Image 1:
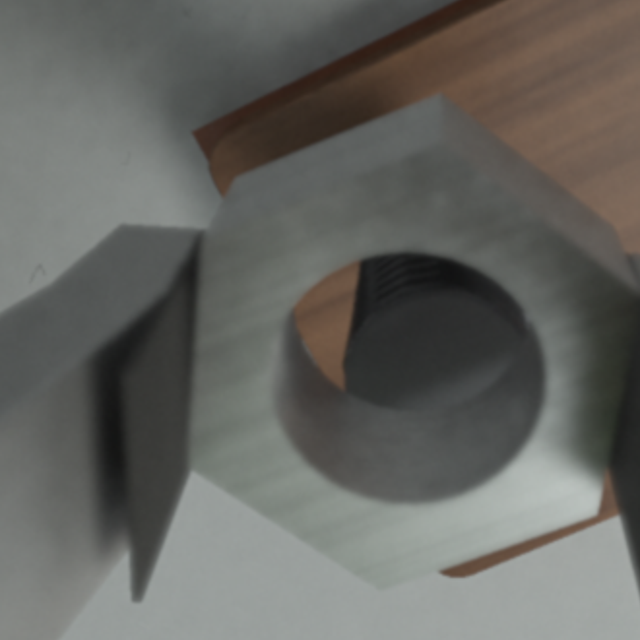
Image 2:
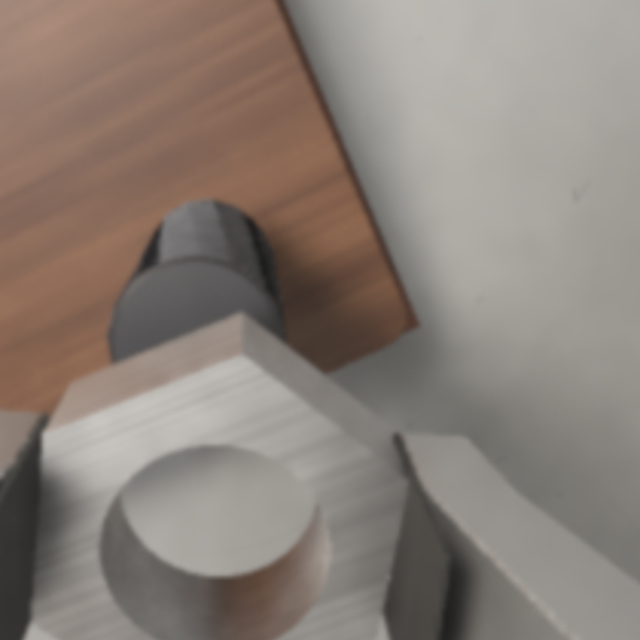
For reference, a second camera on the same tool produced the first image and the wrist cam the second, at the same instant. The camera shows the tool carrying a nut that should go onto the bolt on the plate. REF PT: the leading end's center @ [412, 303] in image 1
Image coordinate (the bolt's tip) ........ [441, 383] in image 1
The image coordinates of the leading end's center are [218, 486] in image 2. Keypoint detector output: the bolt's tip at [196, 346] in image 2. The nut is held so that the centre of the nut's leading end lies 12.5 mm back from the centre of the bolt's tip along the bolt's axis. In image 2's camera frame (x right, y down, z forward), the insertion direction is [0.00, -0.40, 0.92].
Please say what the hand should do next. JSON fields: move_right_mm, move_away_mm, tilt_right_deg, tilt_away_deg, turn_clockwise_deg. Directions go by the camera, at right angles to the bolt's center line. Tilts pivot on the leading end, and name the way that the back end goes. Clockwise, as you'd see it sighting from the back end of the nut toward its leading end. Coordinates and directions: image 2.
{"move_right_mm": -4.5, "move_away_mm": -14.3, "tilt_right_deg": 0, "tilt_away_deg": 0, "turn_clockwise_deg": 0}
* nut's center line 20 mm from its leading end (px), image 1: [408, 381]
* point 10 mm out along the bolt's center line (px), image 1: [441, 420]
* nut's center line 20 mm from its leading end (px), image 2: [215, 552]
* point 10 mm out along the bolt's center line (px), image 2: [193, 366]
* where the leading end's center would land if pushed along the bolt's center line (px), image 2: [220, 453]
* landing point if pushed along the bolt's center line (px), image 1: [414, 264]
